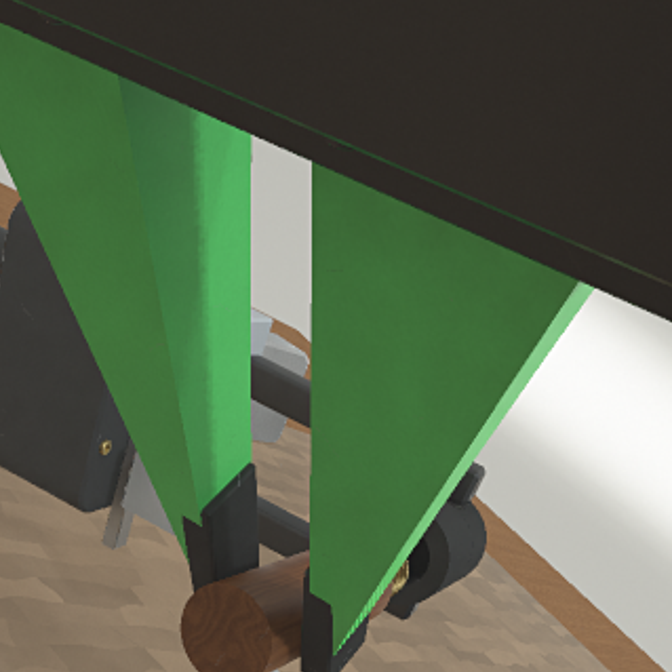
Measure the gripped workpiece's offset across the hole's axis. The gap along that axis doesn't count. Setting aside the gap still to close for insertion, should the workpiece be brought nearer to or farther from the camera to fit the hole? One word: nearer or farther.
farther
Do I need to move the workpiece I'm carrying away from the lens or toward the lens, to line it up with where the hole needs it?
I need to move it away from the lens.
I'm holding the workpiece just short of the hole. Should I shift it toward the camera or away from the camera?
I should shift it away from the camera.
